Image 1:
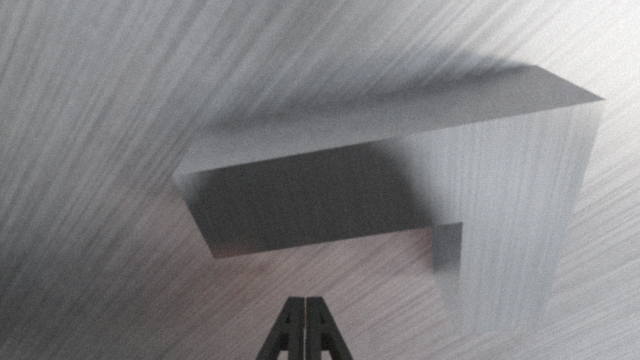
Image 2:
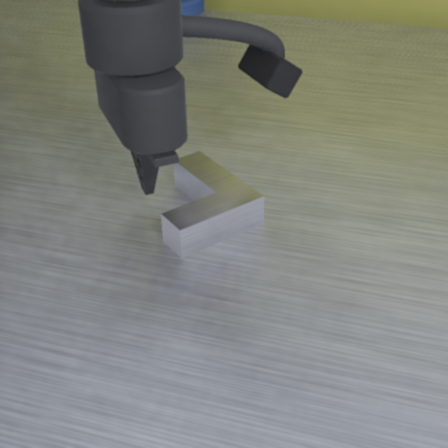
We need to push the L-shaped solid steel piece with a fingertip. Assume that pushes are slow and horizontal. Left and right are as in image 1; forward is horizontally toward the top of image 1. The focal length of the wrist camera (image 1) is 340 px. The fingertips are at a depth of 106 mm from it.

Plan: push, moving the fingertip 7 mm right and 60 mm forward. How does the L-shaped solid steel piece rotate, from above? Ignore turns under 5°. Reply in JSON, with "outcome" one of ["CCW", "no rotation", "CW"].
{"outcome": "CW"}

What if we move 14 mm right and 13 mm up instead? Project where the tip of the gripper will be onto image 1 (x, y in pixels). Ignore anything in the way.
[355, 340]

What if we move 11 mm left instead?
[270, 303]

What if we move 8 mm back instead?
[306, 319]

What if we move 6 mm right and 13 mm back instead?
[325, 327]
